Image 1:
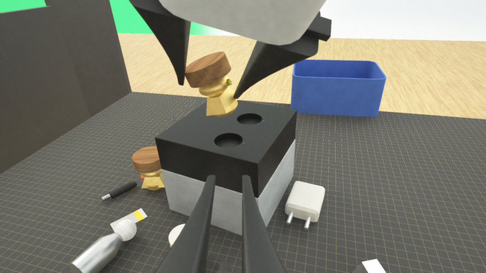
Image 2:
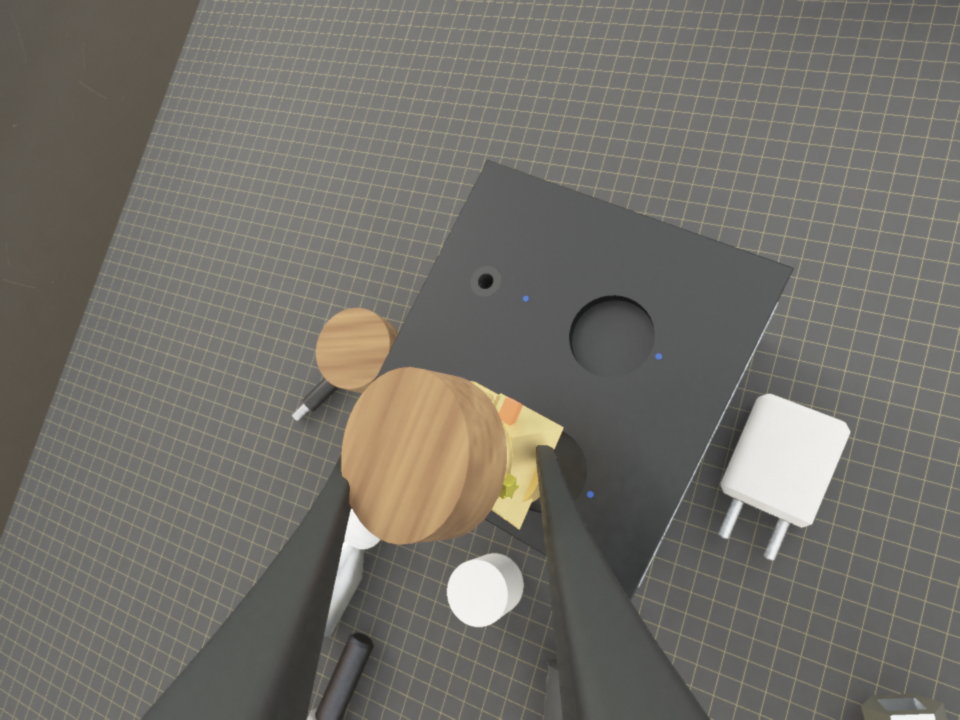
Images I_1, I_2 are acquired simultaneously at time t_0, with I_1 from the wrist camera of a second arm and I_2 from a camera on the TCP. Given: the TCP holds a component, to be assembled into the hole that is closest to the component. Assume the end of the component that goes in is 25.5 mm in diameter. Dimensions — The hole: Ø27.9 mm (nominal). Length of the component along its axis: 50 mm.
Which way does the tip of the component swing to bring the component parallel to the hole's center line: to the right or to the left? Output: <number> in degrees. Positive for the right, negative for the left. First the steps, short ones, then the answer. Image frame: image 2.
Tip at (522, 460)
30 mm back along its center line: (455, 456)
If it were straight, that would be at (491, 455)
The difference has a component of 38.5 px to the left
At about 3.91 px/mm, that's 38.5 / 3.91 = 9.8 mm
Its rear end leans asin(9.8 / 30) = 19° that way, so its tip points to the right
Answer: -19
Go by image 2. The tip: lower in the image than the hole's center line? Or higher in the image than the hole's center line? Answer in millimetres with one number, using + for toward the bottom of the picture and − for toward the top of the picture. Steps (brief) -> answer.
Tip at (522, 460), hole at (544, 469)
Gap along the axis ≈ 29.8 mm
Pushed straight in, it lands at (544, 463)
Its miss has a component of 6.2 px toward the top of the picture
Scale that way ≈ 3.09 px/mm
Offset = 6.2 / 3.09 = 2.0 mm
Answer: -2.0
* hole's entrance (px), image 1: (228, 140)
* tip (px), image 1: (226, 111)
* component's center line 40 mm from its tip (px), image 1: (208, 72)
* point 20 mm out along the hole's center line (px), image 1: (227, 121)
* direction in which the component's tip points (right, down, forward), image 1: [0.36, 0.80, 0.49]
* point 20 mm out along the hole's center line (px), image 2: (530, 468)
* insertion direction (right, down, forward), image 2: [0.31, 0.19, 0.93]
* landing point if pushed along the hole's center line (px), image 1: (228, 139)
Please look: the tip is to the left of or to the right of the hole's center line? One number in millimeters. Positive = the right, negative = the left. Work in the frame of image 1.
0.1
